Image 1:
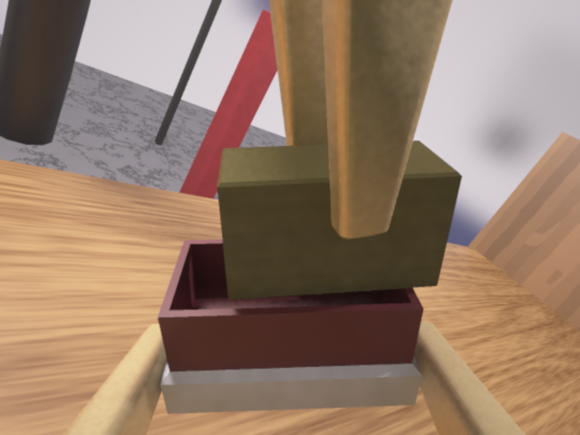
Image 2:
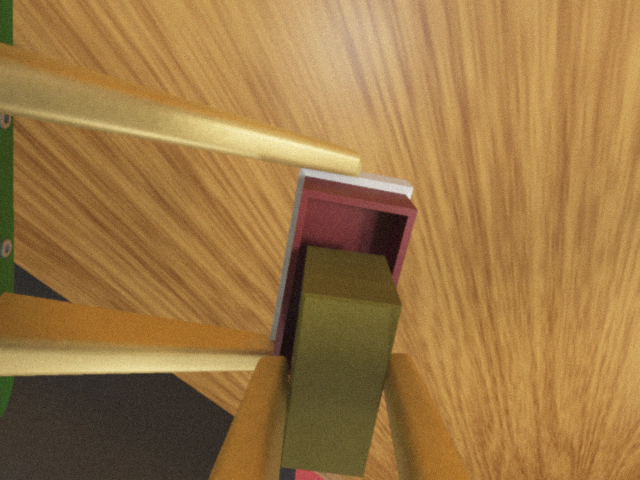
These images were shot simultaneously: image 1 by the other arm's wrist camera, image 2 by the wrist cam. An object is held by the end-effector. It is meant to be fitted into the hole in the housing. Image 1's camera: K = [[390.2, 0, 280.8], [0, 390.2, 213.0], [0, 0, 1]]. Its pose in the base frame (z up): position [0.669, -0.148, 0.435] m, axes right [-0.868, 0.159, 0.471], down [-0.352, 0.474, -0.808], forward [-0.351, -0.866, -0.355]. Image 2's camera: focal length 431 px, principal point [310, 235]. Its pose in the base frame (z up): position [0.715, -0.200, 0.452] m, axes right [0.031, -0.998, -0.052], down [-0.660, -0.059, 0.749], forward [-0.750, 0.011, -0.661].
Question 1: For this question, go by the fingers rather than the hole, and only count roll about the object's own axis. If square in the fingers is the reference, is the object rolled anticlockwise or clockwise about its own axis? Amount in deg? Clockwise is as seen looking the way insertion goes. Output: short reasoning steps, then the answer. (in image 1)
Across its leading end, its midline runs from [233, 273] to [416, 261]
Square in the fingers, that would run from [234, 283] to [409, 252]
So it's rolled about 10° clockwise
Answer: Clockwise, 10 degrees
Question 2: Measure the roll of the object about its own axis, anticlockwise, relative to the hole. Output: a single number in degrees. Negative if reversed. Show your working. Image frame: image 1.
Across its leading end, its midline runs from [233, 273] to [416, 261]
Matched to the hole, that would run from [233, 270] to [418, 264]
So it's rolled about 3° anticlockwise
Answer: 3
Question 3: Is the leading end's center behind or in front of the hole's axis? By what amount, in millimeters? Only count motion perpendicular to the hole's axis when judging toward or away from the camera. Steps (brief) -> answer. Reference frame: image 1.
Image 1: leading end at [326, 267], hole at [288, 270]
Image 2: leading end at [333, 326], hole at [338, 296]
Let g be the gap along the axis, d the offset away from image 1's camera, and s the offset to the right in image 1
s ≈ 7.1 mm
In image 1 it looks 0.5 mm out along the axis: 0.8 g + 0.6 d - 0.04 s = 0.5
In image 2 it looks -1.5 mm across the axis (right is positive): 0.93 d - 0.36 s = -1.5
Solving: g = 0.1 mm, d = 1.1 mm
Answer: Behind, 1.1 mm
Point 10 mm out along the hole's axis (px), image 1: [288, 224]
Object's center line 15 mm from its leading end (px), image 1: [329, 196]
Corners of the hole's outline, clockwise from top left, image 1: [190, 243], [381, 238], [411, 303], [168, 310]
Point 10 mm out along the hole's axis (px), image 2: [339, 321]
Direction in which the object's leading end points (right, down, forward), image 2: [0.03, -0.33, 0.94]
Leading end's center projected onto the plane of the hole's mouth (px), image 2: [333, 326]
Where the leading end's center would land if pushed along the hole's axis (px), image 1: [326, 267]
